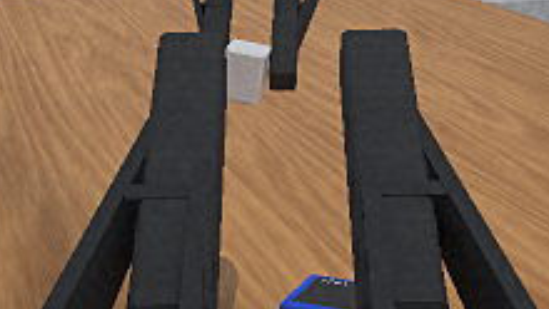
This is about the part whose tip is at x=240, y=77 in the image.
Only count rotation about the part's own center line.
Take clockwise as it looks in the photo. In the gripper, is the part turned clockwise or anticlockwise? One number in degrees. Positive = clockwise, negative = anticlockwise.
+12

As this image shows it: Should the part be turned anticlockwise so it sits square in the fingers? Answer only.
Yes

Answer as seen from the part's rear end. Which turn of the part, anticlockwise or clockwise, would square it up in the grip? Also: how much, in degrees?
Clockwise, 12°

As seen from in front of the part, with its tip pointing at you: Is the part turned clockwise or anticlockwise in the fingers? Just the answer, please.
Clockwise
